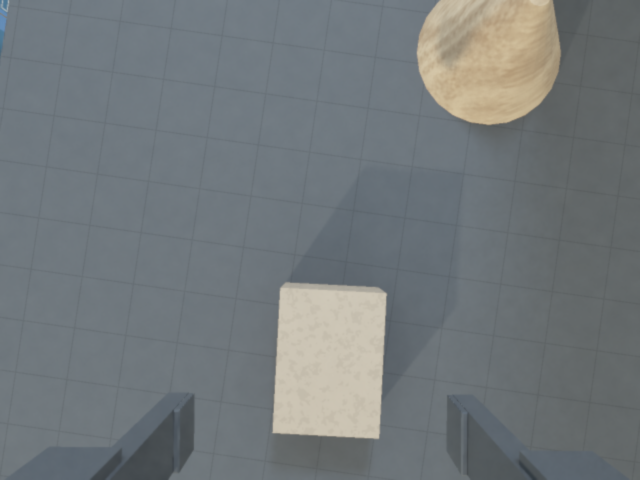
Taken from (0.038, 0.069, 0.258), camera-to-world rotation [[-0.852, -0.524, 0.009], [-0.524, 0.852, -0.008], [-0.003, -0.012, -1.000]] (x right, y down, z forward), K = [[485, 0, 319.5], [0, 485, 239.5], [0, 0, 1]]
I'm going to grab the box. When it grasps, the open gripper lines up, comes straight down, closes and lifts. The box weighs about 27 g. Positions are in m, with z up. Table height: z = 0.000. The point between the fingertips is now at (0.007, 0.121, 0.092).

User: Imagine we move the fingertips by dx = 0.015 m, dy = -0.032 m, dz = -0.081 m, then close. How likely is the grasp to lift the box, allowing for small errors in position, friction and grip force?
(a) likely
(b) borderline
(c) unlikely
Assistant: a

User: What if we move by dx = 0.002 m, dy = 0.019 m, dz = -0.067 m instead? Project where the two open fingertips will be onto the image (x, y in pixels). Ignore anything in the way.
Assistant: (207, 402) and (386, 403)

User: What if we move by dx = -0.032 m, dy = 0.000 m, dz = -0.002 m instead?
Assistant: (274, 466) and (523, 468)

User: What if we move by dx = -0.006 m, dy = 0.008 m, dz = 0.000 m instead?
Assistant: (198, 450) and (450, 452)

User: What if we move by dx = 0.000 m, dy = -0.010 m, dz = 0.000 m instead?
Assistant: (210, 395) and (461, 397)
